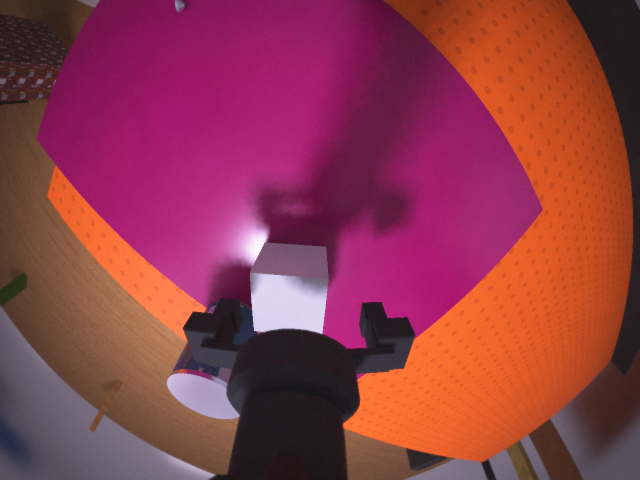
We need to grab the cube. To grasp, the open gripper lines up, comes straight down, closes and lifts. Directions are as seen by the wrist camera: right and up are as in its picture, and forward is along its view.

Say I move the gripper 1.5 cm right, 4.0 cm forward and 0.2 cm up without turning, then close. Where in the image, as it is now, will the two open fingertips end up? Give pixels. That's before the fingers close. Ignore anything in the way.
(271, 296) and (370, 297)

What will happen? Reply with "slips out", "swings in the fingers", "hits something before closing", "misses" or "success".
hits something before closing
